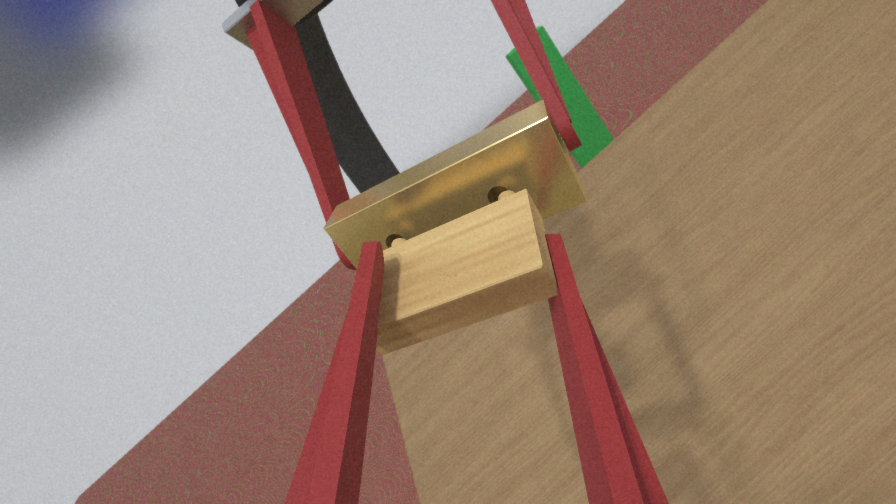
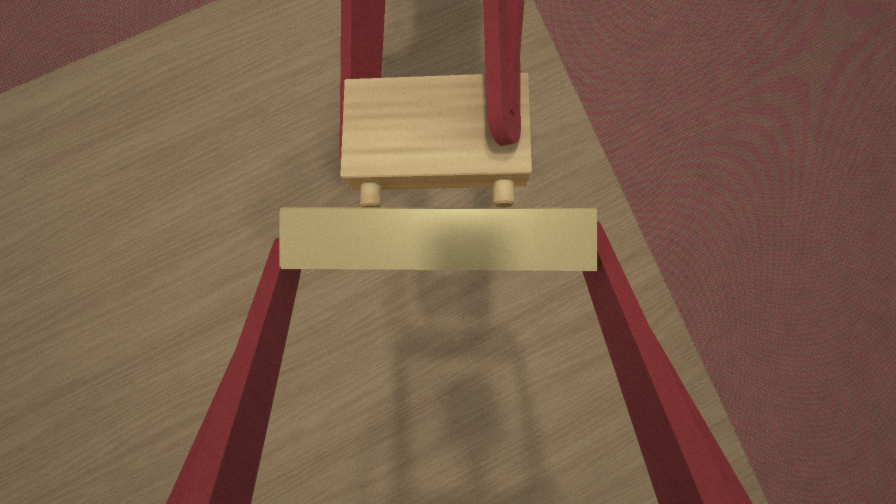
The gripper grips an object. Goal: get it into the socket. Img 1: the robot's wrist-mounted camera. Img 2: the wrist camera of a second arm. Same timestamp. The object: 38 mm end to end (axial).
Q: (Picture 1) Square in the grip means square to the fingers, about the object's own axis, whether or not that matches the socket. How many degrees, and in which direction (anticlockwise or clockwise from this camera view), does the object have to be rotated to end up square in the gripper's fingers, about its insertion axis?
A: 26°, clockwise

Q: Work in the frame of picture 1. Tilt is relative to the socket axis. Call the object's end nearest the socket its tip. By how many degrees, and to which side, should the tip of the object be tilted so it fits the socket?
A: 7° to the right

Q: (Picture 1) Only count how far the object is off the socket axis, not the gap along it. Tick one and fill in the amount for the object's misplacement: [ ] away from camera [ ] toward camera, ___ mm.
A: Toward camera, 1 mm

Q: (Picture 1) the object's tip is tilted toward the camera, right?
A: yes

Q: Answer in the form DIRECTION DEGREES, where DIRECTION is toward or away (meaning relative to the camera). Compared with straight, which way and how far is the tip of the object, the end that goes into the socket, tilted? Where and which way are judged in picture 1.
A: toward 8

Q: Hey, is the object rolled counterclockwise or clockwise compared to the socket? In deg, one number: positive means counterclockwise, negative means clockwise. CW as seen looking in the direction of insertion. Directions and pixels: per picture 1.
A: -1

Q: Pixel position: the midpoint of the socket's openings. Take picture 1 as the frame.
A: (444, 220)

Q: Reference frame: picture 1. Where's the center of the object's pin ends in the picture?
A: (451, 221)

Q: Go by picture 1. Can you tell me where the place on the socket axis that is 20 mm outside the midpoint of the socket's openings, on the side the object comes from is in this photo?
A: (438, 256)

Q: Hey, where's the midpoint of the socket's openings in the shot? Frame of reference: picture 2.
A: (445, 213)

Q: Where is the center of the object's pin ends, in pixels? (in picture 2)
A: (436, 206)

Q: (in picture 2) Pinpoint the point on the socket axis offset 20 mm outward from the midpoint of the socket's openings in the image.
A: (445, 144)

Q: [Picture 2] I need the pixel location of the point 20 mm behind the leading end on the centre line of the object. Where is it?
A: (436, 142)

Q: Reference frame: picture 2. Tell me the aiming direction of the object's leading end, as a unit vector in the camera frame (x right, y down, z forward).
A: [0.00, 0.98, -0.19]

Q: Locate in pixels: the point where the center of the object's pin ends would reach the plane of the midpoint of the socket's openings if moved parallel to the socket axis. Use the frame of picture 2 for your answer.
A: (436, 213)

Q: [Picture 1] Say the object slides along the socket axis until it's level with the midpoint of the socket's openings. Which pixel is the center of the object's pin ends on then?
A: (452, 218)
